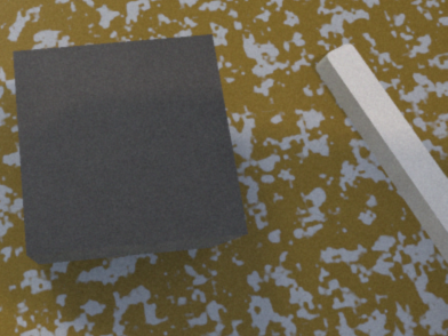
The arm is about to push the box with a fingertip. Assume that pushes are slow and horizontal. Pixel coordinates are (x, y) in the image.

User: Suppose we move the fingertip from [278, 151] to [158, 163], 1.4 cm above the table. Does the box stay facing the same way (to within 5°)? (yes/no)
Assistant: yes
